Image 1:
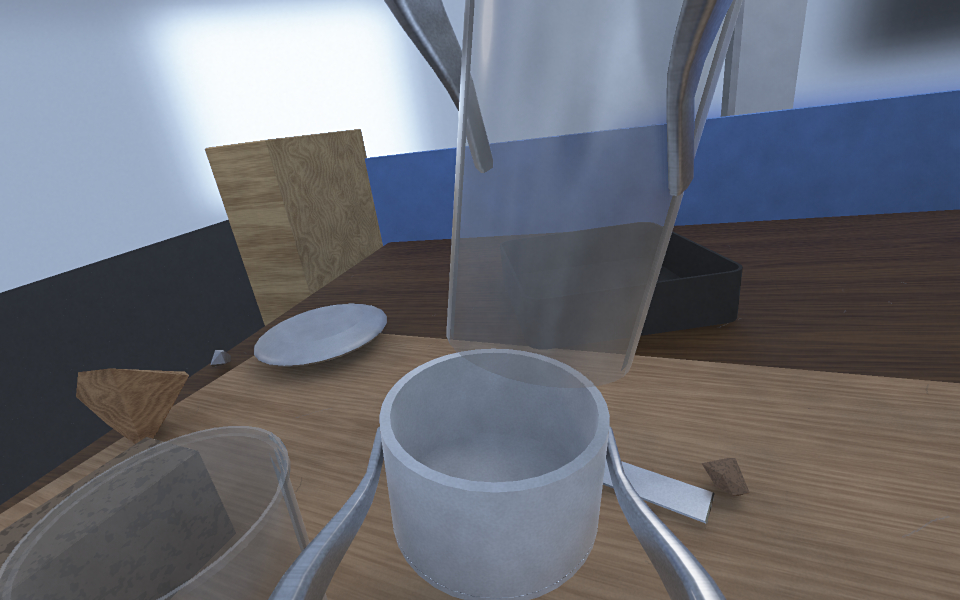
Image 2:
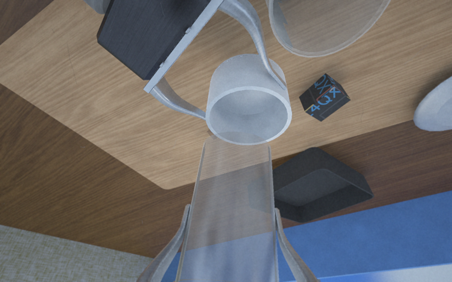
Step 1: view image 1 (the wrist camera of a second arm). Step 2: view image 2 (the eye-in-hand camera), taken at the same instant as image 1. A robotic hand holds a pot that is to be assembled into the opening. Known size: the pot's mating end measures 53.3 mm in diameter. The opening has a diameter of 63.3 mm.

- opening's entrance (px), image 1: (493, 403)
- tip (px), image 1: (537, 339)
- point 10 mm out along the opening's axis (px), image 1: (493, 376)
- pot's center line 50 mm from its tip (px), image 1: (568, 161)
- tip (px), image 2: (236, 148)
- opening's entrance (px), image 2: (247, 120)
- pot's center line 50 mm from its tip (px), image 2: (232, 214)
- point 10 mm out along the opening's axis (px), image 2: (247, 129)
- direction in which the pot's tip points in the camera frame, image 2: [0.09, -0.87, 0.48]
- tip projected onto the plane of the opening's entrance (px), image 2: (237, 128)
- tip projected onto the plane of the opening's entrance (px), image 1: (535, 402)
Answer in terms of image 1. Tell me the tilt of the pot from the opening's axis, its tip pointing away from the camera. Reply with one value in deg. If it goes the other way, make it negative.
-4
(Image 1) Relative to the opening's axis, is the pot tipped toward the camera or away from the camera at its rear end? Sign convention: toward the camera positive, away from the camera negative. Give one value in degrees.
-4
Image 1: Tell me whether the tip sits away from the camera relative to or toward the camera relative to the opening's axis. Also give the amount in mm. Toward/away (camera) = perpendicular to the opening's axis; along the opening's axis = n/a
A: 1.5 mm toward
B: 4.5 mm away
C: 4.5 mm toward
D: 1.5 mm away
D
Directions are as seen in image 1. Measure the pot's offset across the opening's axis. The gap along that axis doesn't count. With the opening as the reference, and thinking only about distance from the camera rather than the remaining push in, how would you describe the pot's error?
Further from the camera than the target
